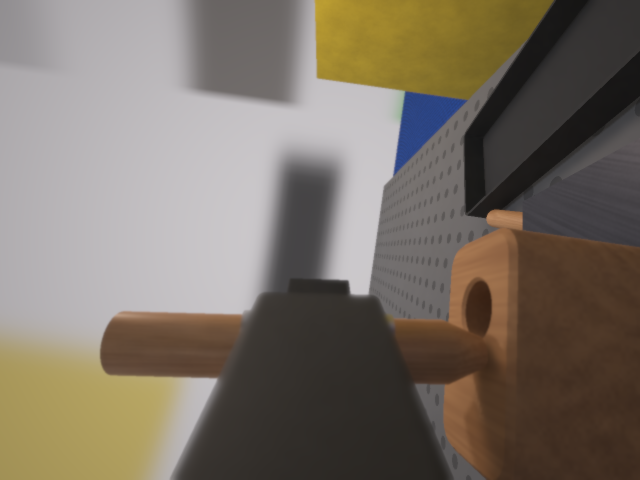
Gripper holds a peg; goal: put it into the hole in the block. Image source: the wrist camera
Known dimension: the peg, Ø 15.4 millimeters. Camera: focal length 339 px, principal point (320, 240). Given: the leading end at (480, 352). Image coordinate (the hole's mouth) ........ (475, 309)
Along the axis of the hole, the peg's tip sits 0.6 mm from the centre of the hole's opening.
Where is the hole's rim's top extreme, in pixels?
(476, 280)
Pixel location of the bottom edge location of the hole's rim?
(473, 339)
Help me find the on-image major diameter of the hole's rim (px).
59
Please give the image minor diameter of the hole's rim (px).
27
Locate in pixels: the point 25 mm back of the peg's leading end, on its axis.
(380, 349)
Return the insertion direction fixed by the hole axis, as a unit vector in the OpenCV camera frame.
[0.99, 0.15, -0.01]
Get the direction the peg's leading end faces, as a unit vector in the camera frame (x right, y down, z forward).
[1.00, 0.03, 0.00]
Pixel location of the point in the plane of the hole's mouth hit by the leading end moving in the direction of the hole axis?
(483, 352)
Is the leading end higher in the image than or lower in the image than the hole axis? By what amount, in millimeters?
10.7 mm lower
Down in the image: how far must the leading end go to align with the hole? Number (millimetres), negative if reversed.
-10.7
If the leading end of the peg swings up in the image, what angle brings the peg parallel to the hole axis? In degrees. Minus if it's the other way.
-7
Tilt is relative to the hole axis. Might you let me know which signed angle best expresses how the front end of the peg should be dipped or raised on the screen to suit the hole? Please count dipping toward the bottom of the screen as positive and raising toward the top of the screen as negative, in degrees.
+7°
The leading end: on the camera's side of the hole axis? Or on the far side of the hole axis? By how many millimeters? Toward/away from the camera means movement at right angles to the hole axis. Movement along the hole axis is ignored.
5.4 mm to the camera's side
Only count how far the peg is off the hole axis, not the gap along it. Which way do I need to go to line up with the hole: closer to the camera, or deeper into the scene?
Deeper into the scene.
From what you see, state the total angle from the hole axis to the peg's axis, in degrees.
7
